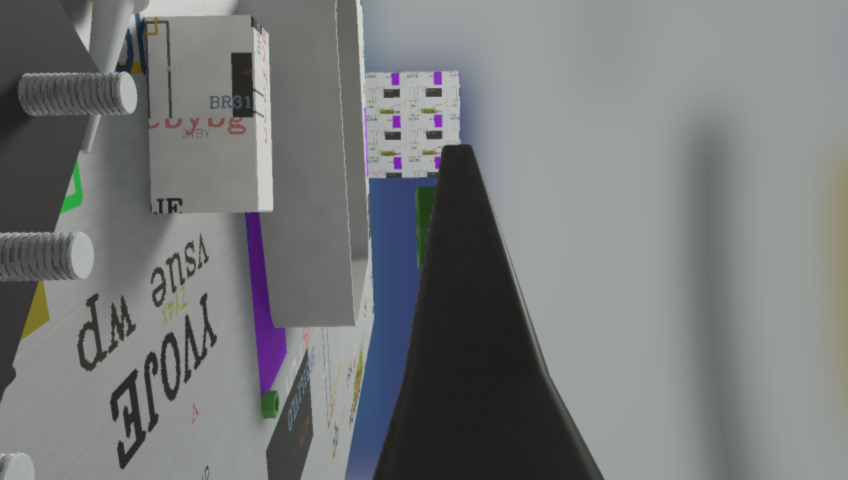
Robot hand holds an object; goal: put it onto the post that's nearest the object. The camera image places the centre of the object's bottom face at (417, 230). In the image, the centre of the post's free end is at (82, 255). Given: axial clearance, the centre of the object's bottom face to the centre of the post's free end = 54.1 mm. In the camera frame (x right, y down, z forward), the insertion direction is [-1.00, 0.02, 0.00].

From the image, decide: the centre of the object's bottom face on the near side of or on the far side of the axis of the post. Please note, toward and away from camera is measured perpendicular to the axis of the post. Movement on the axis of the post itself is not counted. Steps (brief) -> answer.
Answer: Leading end at (417, 230), post at (82, 255)
Gap along the axis ≈ 54.1 mm
Pushed straight on, it lands at (71, 235)
Its miss has a component of 11.5 px to the near side
Scale that way ≈ 3.24 px/mm
Offset = 11.5 / 3.24 = 3.5 mm
=> near side
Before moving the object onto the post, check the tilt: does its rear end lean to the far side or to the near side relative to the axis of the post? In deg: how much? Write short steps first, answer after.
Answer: If it were straight, the object would be seen about 89° from end-on
It's seen about 92° from end-on
Its rear end leans 92 - 89 = 3° to the far side, so its leading end points to the near side
=> 3° to the far side
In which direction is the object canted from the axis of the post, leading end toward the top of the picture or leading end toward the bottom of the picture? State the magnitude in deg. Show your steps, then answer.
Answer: Leading end at (417, 230)
10 mm back along its center line: (480, 227)
If it were straight, that would be at (481, 228)
The difference has a component of 1.2 px toward the top of the picture
At about 6.39 px/mm, that's 1.2 / 6.39 = 0.2 mm
Its rear end leans asin(0.2 / 10) = 1° that way, so its leading end points toward the bottom of the picture
=> 1° down
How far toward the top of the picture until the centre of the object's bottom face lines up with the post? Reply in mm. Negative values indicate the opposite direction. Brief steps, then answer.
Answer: Leading end at (417, 230), post at (82, 255)
Gap along the axis ≈ 54.1 mm
Pushed straight on, it lands at (71, 235)
Its miss has a component of 20.1 px toward the top of the picture
Scale that way ≈ 6.29 px/mm
Offset = 20.1 / 6.29 = 3.2 mm
=> -3.2
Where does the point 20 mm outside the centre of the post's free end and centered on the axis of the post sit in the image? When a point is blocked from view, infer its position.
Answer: (206, 253)
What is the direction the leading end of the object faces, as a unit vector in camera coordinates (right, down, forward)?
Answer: [-1.00, 0.04, -0.04]
